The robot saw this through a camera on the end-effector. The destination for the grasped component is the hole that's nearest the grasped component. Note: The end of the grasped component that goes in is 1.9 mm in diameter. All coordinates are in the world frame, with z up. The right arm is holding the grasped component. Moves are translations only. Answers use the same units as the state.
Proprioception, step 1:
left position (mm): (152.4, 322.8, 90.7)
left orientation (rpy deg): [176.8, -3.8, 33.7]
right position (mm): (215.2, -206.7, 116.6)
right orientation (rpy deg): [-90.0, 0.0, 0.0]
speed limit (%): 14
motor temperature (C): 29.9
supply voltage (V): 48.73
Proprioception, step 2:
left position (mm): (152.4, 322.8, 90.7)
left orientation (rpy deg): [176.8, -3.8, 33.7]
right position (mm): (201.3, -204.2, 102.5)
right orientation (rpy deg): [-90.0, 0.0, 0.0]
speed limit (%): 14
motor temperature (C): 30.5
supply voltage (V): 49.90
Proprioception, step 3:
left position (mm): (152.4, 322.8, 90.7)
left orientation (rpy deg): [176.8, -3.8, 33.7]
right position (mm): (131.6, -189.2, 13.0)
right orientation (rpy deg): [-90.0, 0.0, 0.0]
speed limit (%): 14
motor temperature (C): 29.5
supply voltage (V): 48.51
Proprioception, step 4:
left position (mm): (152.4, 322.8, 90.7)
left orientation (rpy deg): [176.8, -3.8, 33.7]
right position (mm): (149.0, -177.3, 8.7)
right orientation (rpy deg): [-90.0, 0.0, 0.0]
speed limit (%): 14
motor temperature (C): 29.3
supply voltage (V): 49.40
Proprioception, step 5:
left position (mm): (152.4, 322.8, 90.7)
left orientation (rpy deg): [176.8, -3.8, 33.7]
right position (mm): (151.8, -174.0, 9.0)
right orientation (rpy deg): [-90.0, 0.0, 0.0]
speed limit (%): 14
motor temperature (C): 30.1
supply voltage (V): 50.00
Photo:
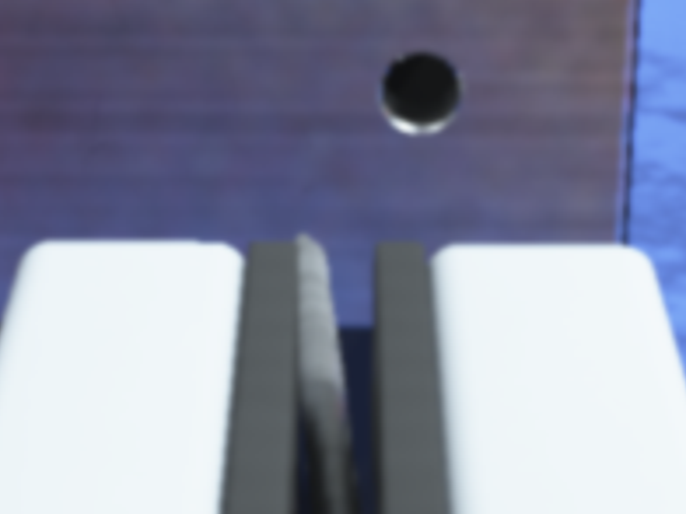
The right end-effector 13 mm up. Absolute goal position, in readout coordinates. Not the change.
(151.8, -174.0, 22.0)
